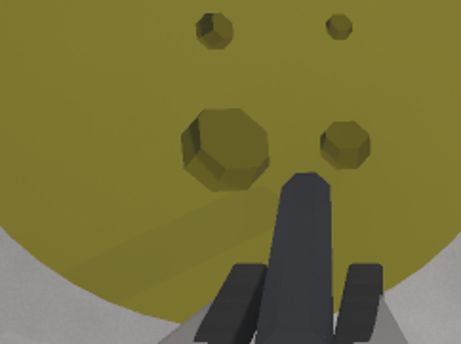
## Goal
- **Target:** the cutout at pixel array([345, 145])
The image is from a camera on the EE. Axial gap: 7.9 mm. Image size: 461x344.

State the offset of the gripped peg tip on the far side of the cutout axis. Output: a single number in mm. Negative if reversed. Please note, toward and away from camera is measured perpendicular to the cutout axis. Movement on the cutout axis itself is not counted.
11.8

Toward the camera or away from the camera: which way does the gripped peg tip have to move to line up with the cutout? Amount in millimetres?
Toward, 11.8 mm

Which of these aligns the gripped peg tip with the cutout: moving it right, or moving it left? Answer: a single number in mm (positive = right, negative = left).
6.8

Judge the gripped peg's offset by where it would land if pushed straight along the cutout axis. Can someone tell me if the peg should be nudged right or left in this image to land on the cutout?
It should be nudged right.
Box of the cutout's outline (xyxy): [319, 121, 370, 169]
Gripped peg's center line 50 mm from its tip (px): (299, 287)
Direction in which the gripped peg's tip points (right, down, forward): [-0.12, -0.24, 0.96]
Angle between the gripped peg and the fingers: 7°
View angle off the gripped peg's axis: 19°
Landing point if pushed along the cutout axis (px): (309, 185)
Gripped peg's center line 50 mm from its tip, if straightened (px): (282, 287)
